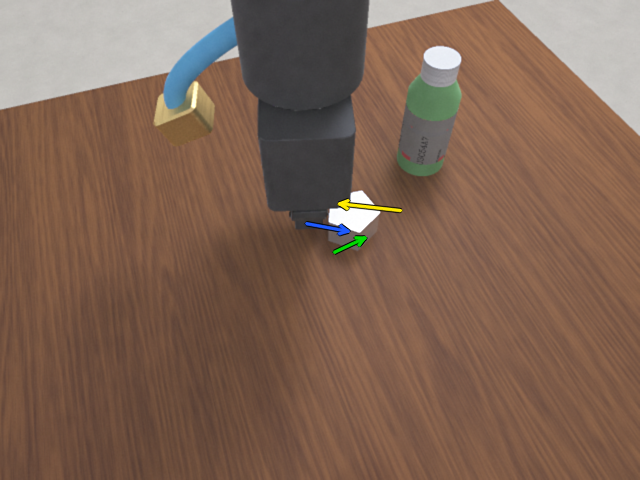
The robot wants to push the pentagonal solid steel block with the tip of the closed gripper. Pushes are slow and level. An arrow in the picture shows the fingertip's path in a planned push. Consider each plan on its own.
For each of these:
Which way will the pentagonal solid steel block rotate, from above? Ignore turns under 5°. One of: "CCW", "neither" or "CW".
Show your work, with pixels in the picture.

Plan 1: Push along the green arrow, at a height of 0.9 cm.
Center of mass: [351, 220]
Path: [334, 252] to [364, 238]
Looking along the push, its line passes 1.8 cm right of the center of mass.
Pushing on the right turns it counterclockwise.
Answer: CCW

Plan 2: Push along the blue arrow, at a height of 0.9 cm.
Center of mass: [351, 220]
Path: [306, 223] to [347, 231]
Looking along the push, its line passes 0.9 cm right of the center of mass.
Pushing on the right turns it counterclockwise.
Answer: CCW
